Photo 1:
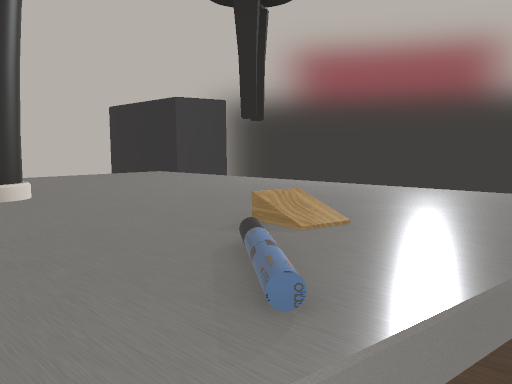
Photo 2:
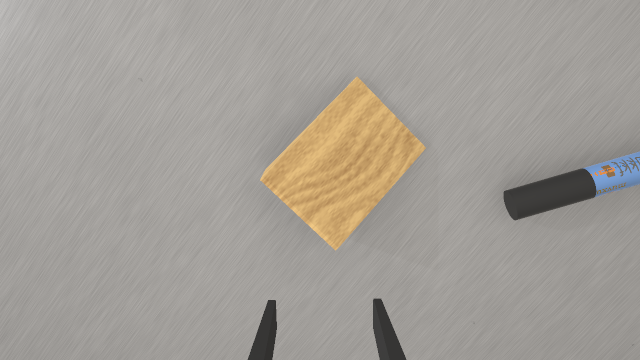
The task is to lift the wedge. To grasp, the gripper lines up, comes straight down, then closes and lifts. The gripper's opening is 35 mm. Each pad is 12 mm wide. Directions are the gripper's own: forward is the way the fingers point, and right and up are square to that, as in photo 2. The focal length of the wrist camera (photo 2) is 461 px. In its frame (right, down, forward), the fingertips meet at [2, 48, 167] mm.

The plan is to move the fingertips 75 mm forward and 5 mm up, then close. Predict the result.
A finger hits the wedge on the way in.

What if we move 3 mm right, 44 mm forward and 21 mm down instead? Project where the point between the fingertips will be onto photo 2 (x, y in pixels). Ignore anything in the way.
[329, 305]
